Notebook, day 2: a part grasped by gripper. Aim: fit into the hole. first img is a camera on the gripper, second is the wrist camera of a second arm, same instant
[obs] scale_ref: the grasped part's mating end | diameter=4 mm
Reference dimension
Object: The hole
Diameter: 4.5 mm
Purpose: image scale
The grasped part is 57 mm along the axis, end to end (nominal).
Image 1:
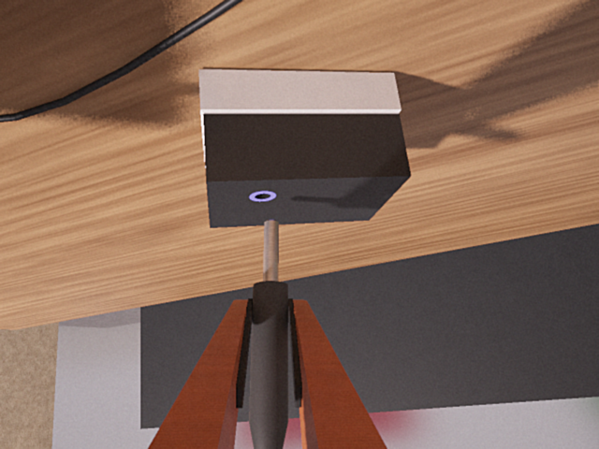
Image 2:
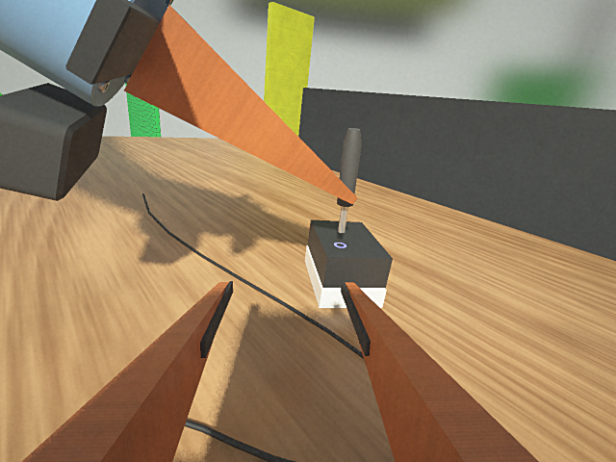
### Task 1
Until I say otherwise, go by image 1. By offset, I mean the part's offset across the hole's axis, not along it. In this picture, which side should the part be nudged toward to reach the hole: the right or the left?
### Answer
It should be nudged toward the left.
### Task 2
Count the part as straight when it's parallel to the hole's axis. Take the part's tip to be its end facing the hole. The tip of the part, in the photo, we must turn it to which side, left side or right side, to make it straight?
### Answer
left
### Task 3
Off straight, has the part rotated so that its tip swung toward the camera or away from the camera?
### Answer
Away from the camera
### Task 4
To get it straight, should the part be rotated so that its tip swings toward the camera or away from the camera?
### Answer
Toward the camera
